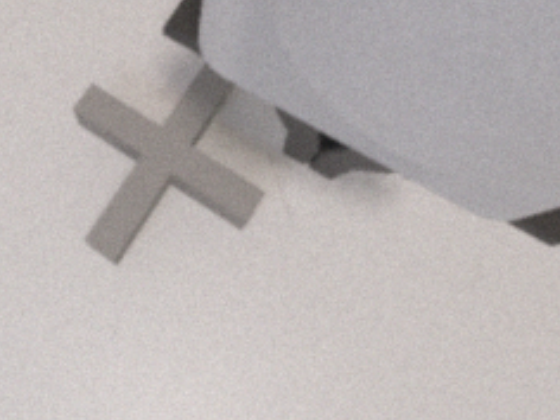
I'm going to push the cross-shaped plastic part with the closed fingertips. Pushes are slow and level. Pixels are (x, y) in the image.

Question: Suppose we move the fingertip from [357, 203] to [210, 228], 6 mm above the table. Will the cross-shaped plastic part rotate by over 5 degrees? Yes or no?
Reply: Yes
